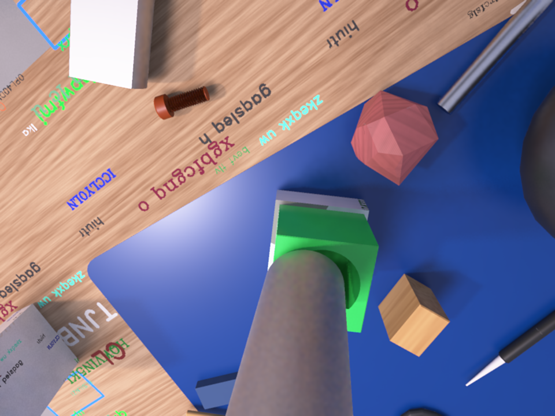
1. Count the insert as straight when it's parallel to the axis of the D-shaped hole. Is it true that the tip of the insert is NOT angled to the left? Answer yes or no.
yes

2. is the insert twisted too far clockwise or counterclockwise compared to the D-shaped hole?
counterclockwise

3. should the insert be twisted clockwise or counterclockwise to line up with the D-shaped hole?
clockwise

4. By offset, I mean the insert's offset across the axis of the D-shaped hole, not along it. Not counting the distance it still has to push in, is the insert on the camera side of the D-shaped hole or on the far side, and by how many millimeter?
On the camera side, 1.9 mm.

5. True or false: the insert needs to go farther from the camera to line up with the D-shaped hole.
True

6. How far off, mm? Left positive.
7.3 mm

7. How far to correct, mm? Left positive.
-7.3 mm
